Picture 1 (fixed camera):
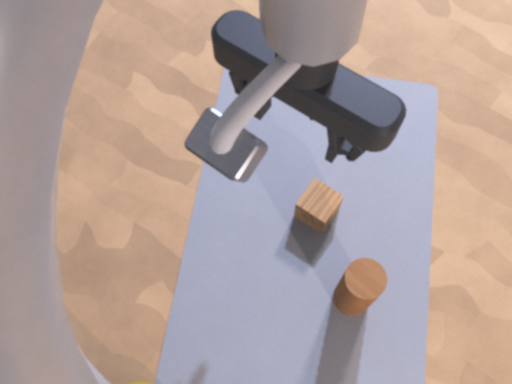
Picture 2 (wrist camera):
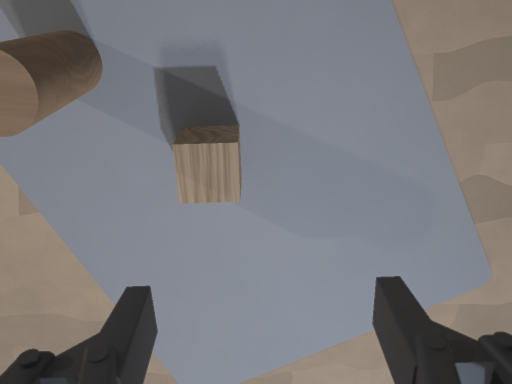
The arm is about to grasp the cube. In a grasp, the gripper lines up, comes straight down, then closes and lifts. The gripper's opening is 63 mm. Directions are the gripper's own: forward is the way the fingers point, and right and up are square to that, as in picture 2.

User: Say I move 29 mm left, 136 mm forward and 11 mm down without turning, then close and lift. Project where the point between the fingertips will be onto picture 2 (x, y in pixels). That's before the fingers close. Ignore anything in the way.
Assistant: (208, 172)

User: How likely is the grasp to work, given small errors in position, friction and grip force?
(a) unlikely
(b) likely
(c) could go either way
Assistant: a

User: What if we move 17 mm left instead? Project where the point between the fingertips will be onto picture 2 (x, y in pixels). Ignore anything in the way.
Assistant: (205, 307)

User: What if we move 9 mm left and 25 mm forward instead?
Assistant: (236, 259)

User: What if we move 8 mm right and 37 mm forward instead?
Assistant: (283, 239)
